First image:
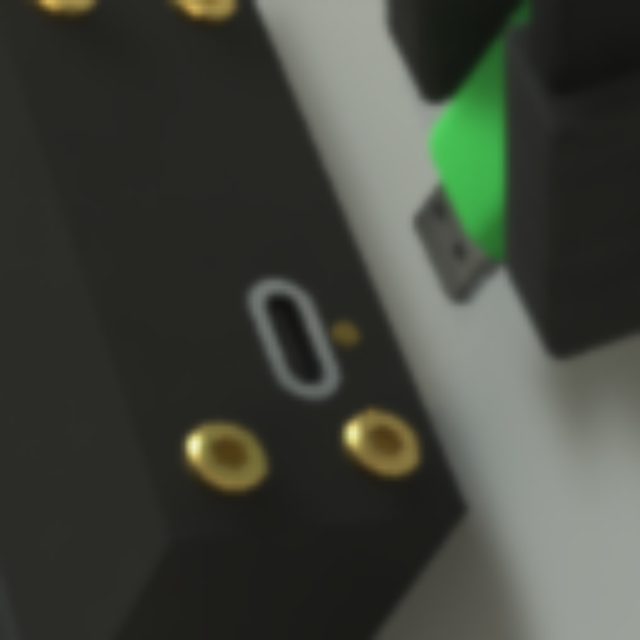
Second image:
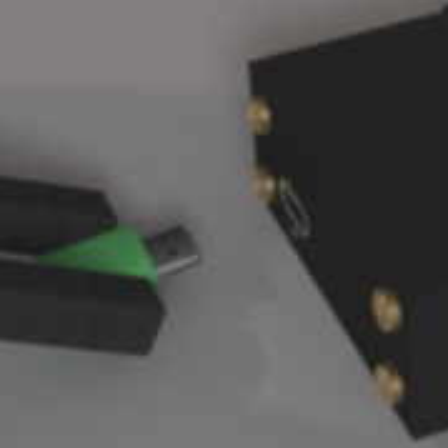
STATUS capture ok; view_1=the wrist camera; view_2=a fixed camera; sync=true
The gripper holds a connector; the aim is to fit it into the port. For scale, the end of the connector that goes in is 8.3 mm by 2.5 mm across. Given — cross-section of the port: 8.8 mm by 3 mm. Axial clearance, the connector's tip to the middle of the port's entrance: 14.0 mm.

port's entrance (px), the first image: [293, 338]
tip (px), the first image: [440, 261]
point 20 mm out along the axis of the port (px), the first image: [396, 162]
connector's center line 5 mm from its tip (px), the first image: [475, 216]
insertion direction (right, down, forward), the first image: [-0.42, 0.63, 0.66]
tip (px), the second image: [192, 243]
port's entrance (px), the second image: [294, 207]
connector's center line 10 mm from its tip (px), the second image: [126, 268]
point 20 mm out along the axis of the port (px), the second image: [158, 245]
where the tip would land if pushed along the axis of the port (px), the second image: [285, 217]
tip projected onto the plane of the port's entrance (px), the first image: [366, 378]

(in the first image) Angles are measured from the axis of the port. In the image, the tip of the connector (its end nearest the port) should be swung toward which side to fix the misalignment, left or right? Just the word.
right

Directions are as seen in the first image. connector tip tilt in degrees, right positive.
-4

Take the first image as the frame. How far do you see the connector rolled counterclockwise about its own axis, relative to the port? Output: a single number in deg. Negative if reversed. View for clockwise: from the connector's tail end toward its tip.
2

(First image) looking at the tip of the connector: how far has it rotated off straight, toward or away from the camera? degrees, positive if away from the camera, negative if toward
-4°

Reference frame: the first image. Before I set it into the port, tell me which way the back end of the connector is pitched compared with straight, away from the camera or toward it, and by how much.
Away from the camera by 4°

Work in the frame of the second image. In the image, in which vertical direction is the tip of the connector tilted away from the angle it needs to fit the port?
Up

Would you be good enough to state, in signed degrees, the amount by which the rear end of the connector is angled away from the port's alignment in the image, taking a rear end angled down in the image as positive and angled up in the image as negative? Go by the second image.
+5°
